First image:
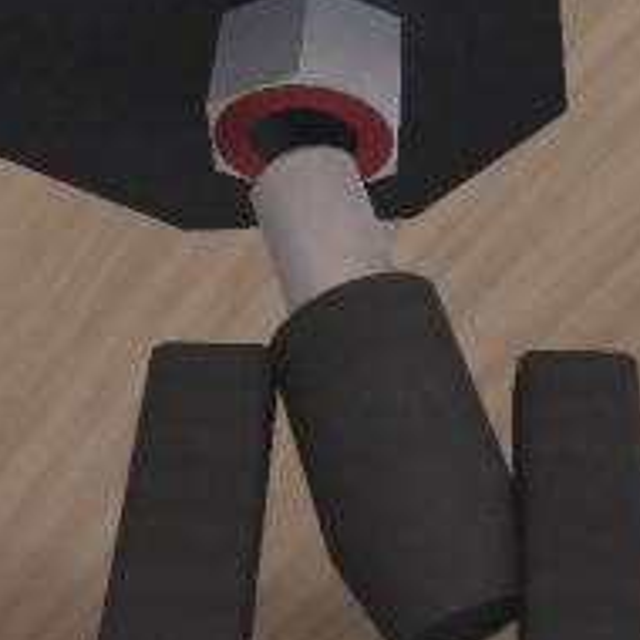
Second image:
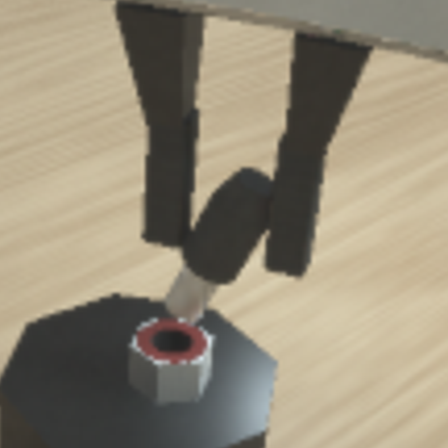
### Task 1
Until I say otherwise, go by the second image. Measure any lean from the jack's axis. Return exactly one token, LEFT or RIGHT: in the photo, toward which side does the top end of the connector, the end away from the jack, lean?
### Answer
RIGHT
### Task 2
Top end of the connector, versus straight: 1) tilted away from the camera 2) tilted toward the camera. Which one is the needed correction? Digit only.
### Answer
1
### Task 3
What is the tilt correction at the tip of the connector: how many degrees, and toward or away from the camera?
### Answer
6° toward the camera
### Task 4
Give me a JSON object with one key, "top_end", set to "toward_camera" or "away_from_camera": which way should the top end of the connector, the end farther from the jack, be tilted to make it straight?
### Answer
{"top_end": "away_from_camera"}
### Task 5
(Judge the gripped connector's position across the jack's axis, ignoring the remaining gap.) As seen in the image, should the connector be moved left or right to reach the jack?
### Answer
Left
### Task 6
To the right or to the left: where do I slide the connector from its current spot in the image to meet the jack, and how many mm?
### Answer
To the left, 1.2 mm
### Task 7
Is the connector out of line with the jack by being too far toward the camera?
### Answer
No
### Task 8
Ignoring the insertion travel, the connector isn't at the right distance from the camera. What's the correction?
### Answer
Bring it closer to the camera.
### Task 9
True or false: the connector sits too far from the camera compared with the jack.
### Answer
True
